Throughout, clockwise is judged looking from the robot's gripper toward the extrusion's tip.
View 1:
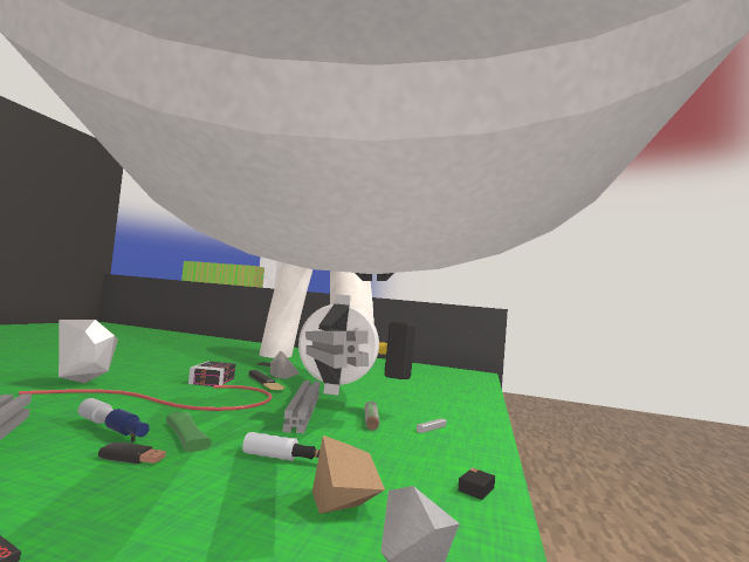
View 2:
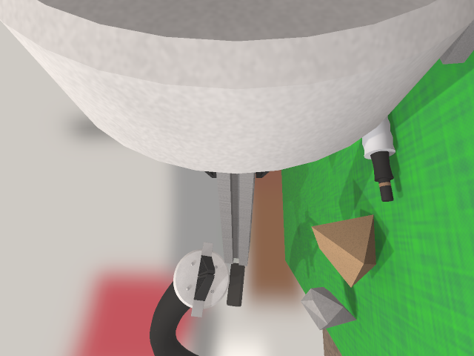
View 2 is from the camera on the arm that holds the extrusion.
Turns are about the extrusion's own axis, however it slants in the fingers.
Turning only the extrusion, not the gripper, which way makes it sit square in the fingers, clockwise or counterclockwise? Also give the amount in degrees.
9° counterclockwise
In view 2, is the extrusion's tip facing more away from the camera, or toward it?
away
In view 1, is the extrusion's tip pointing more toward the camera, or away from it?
toward
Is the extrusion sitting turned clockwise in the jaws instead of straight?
yes
